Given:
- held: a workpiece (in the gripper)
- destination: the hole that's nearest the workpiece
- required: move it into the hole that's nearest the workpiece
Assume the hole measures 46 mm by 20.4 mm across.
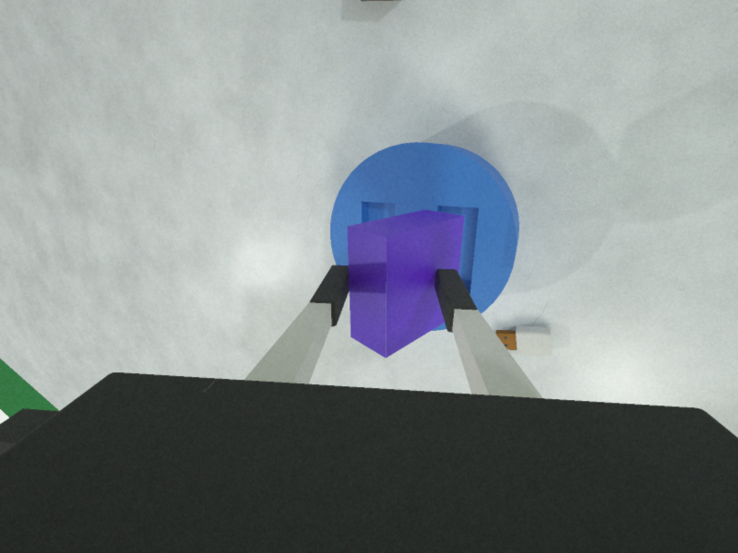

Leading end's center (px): [440, 263]
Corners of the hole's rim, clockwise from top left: [437, 205], [478, 207], [470, 294], [432, 288]
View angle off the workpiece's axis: 38°
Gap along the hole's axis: 32.5 mm
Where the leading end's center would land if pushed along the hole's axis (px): [455, 245]
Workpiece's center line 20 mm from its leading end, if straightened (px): [427, 278]

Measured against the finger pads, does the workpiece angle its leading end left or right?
Right

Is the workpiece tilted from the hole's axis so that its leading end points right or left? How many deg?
22° right

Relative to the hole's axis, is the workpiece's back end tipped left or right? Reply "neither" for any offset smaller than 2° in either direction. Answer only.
Left

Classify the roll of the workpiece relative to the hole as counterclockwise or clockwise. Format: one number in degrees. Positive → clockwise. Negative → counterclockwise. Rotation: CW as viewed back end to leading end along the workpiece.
1

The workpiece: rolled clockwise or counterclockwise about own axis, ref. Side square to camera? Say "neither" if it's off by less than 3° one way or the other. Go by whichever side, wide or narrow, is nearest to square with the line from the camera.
Clockwise

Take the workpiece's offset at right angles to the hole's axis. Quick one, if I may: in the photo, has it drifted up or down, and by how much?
Up, 2.8 mm
